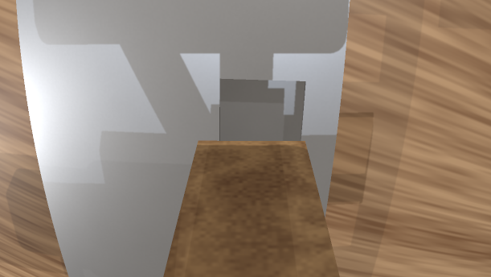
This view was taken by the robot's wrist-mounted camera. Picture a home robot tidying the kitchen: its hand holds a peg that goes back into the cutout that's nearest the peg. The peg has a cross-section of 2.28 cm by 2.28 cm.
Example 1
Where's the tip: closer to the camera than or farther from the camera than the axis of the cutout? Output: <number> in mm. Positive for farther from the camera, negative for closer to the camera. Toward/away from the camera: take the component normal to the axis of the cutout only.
2
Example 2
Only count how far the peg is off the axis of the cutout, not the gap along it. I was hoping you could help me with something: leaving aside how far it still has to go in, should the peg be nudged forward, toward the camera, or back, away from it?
forward
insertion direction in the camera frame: [0.01, -0.27, 0.96]
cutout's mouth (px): [261, 119]
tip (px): [251, 185]
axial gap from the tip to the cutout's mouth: 32 mm
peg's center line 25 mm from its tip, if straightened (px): [250, 263]
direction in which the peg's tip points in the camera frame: [0.00, -0.27, 0.96]
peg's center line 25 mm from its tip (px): [251, 263]
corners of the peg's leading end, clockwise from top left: [198, 140], [305, 140], [298, 224], [203, 223]
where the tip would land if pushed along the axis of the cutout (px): [252, 126]
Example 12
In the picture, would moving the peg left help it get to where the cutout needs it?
No
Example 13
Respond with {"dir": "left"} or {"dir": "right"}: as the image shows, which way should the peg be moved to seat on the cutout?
{"dir": "right"}
